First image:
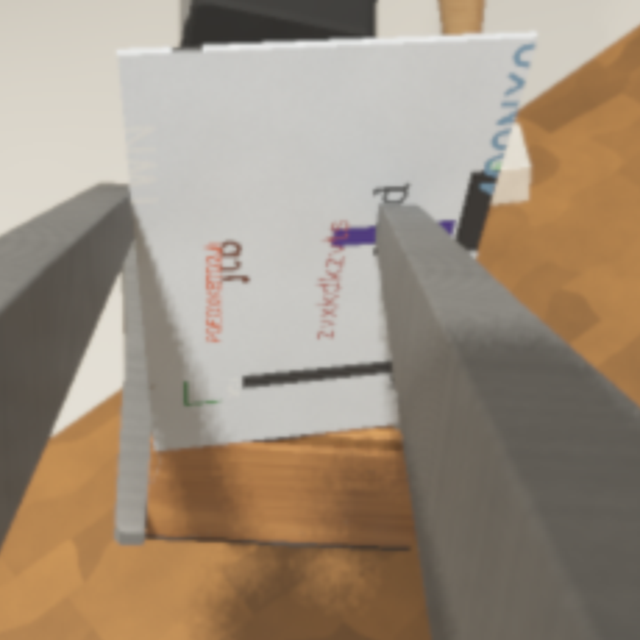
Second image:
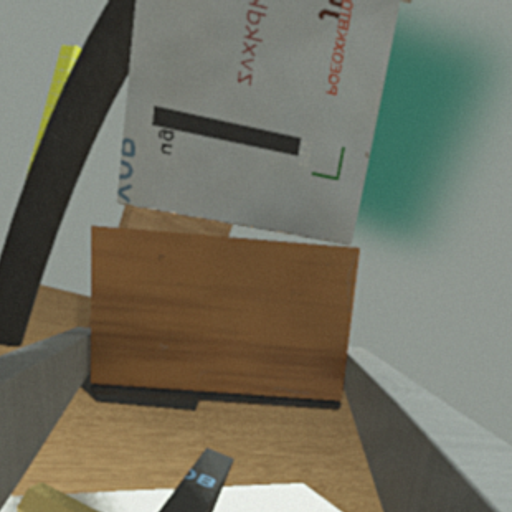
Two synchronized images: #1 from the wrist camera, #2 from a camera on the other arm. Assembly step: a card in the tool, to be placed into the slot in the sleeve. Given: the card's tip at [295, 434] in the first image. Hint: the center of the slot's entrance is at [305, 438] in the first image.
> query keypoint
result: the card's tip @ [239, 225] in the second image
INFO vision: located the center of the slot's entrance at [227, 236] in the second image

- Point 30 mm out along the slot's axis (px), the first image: [331, 339]
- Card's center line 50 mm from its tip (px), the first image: [314, 247]
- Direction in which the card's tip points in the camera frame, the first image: [-0.07, 0.67, 0.74]
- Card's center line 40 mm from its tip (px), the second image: [268, 27]
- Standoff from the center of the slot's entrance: 3 mm
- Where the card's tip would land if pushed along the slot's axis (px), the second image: [238, 237]
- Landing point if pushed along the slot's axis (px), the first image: [293, 442]

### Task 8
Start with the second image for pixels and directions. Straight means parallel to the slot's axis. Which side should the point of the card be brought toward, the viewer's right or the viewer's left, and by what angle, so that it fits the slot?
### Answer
The viewer's right, 5°

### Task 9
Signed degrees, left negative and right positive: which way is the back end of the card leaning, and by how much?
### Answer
+5°

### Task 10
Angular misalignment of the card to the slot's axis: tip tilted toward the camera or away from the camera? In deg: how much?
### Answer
0°

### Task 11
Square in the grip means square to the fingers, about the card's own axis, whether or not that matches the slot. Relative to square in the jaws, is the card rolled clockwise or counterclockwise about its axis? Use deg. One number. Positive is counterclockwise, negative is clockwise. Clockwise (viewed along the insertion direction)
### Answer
12

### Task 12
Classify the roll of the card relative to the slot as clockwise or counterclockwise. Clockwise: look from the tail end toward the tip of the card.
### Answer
Counterclockwise
